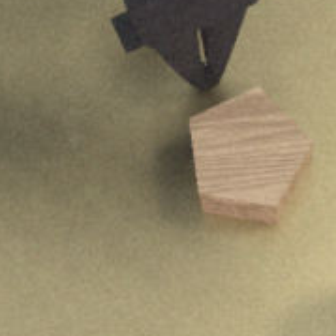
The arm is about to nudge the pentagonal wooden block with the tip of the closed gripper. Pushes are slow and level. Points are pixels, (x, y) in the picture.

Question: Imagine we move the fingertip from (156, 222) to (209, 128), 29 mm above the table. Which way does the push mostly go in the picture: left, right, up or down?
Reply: up

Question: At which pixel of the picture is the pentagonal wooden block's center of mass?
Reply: (248, 159)

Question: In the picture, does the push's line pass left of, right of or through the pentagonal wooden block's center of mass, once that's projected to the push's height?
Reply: Left of it

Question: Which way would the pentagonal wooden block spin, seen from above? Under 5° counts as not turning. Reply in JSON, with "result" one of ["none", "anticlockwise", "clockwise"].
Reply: {"result": "clockwise"}
